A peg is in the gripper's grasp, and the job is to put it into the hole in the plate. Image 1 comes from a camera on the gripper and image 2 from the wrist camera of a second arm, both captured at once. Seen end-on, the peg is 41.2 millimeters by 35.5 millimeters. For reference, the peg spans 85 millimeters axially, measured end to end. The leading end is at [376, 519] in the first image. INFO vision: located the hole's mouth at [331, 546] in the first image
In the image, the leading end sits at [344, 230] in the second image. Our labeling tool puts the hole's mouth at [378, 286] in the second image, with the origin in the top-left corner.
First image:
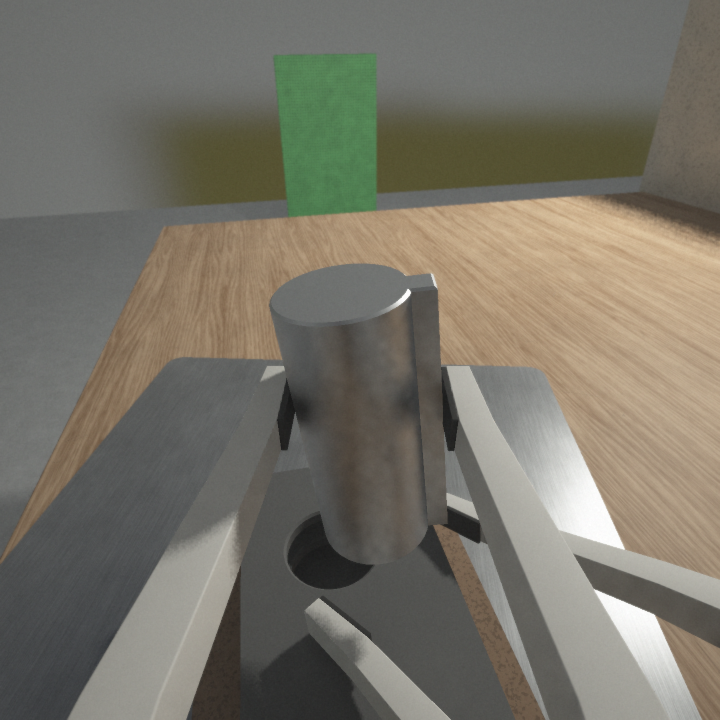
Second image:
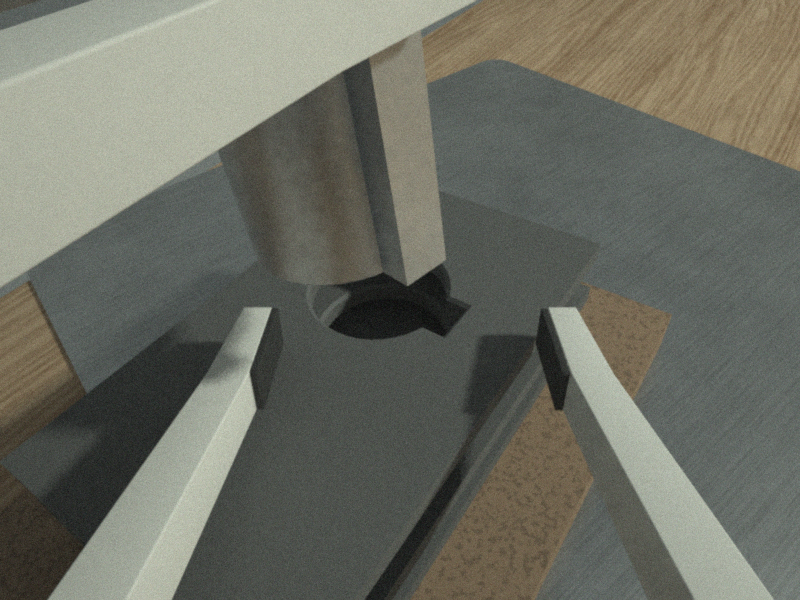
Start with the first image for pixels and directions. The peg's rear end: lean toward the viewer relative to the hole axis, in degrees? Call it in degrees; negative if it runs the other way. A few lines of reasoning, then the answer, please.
If it were straight, the peg would be seen about 41° from end-on
It's seen about 40° from end-on
Its rear end leans 41 - 40 = 1° toward the viewer, so its leading end points away from the viewer
=> 1
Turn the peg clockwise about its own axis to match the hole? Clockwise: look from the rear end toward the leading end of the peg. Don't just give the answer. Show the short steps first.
Across its leading end, its midline runs from [318, 523] to [435, 514]
Matched to the hole, that would run from [318, 534] to [432, 504]
So it's rolled about 13° clockwise
=> no
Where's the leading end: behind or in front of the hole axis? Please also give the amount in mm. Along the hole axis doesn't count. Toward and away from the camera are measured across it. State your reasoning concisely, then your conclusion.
The first image: leading end at [376, 519], hole at [331, 546]
The second image: leading end at [344, 230], hole at [378, 286]
Let g be the gap along the axis, d the offset away from the first image's camera, and s the offset to the right in the first image
s ≈ 17.0 mm
In the first image it looks 7.0 mm out along the axis: 0.62 g + 0.78 d - 0.05 s = 7.0
In the second image it looks -5.4 mm across the axis (right is positive): 0.76 d + 0.65 s = -5.4
Solving: g = 39.9 mm, d = -21.6 mm
=> 21.6 mm in front
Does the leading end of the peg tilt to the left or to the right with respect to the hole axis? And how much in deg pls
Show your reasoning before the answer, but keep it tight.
Leading end at [376, 519]
50 mm back along its center line: [357, 401]
If it were straight, that would be at [376, 398]
The difference has a component of 18.7 px to the left
At about 3.51 px/mm, that's 18.7 / 3.51 = 5.3 mm
Its rear end leans asin(5.3 / 50) = 6° that way, so its leading end points to the right
=> 6° right
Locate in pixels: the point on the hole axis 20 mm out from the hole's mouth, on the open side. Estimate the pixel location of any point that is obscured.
[329, 512]
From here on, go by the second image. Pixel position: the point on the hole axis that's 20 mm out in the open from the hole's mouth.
[372, 228]
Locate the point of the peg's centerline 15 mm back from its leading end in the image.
[328, 161]
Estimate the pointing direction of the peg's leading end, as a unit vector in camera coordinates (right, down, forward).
[0.14, 0.76, 0.64]
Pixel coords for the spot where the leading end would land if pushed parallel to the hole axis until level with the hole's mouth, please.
[364, 362]
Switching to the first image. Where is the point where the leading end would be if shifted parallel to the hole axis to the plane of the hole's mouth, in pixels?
[376, 591]
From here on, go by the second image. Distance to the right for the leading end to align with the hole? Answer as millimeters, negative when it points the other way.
6.1
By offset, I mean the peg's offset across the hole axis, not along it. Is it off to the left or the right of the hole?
left
